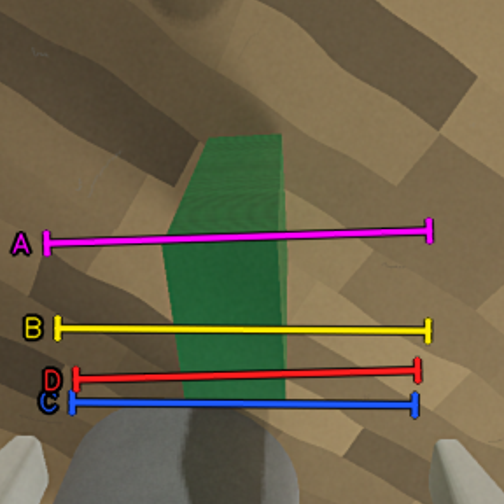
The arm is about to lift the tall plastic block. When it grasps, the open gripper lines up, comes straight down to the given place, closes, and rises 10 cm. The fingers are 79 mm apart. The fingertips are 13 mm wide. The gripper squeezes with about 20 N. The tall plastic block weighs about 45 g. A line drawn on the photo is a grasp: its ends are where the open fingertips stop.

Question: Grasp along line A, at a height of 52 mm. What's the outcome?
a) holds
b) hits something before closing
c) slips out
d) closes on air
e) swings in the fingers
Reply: a
